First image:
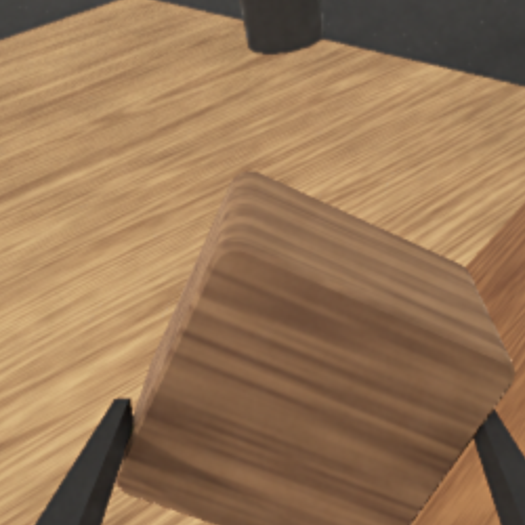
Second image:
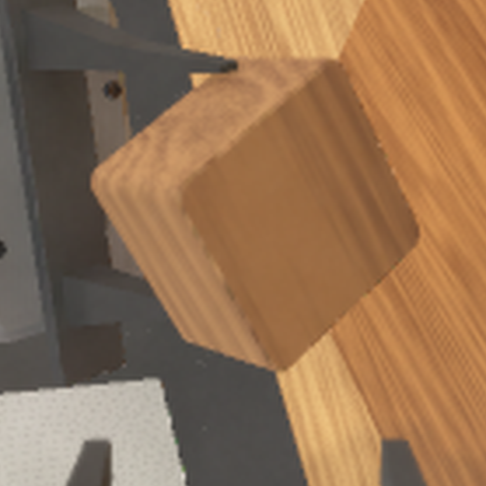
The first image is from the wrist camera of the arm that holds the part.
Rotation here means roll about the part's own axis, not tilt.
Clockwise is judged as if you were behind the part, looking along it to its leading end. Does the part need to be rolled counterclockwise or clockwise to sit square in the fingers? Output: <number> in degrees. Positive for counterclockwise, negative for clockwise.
25.3

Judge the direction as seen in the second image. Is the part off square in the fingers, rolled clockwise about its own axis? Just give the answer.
no
